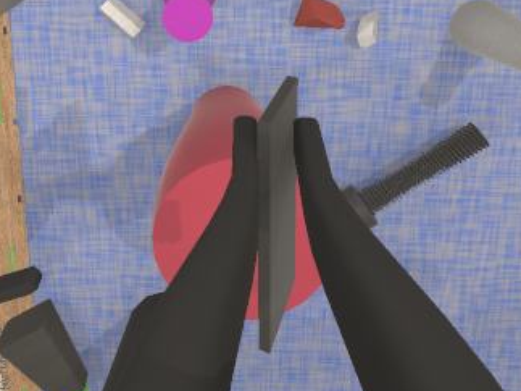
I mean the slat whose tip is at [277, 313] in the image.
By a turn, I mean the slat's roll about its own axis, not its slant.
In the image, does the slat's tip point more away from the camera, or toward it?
away

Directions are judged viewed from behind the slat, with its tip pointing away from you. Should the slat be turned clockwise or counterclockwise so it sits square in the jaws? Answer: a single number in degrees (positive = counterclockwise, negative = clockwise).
20

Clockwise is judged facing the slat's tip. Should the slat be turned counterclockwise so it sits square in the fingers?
no

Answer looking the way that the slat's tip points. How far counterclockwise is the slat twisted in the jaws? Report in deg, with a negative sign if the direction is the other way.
-20

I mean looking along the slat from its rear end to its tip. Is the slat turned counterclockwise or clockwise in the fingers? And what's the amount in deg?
clockwise, 20°
